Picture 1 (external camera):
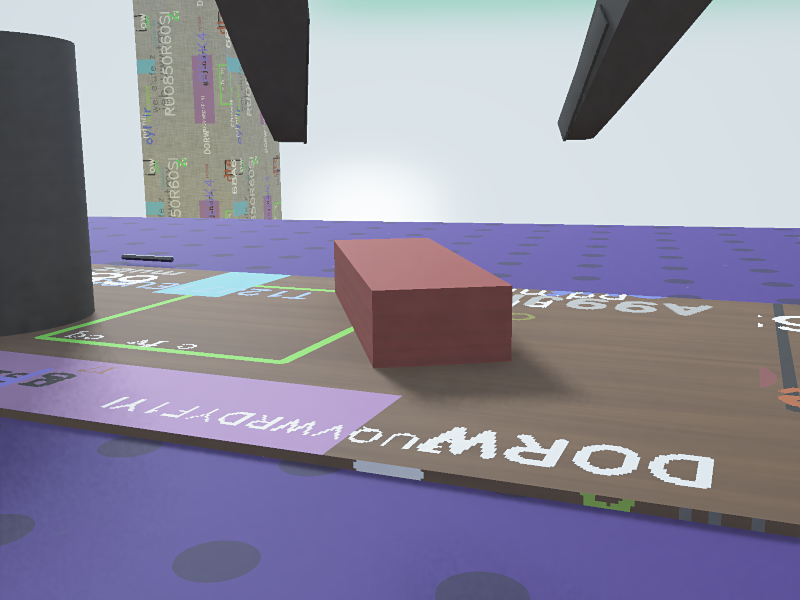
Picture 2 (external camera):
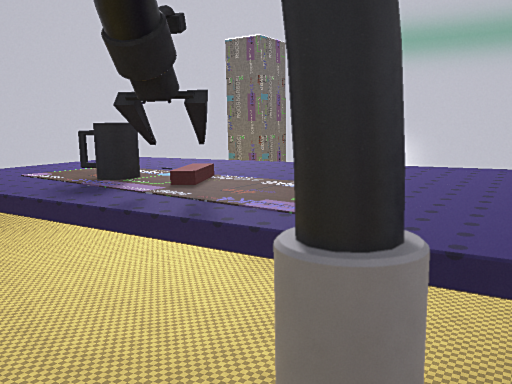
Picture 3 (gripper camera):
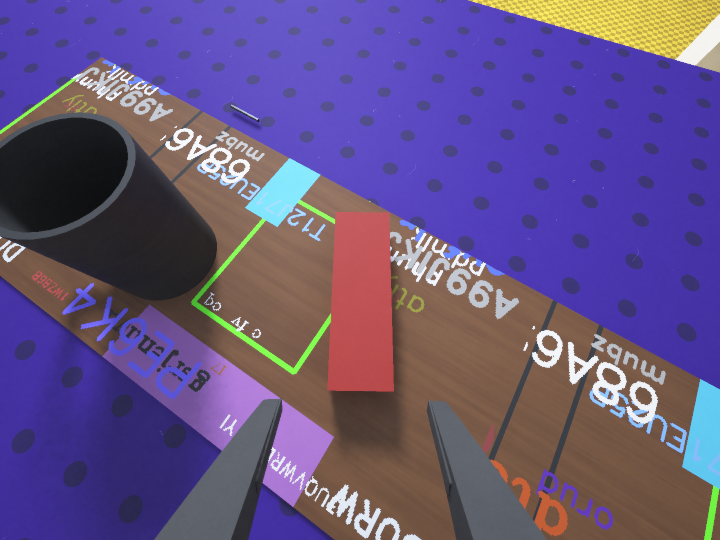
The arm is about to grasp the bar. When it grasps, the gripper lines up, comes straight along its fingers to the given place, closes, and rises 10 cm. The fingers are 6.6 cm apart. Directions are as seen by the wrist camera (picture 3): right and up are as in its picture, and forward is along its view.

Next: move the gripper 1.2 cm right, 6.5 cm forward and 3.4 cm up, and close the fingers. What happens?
It's held firmly, and lifts cleanly.

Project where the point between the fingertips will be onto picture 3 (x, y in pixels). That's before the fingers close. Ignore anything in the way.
[374, 310]

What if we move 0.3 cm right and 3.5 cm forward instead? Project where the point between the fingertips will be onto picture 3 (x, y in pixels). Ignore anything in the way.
[361, 377]

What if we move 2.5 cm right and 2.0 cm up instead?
[410, 359]

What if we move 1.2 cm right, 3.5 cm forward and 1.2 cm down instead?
[377, 399]
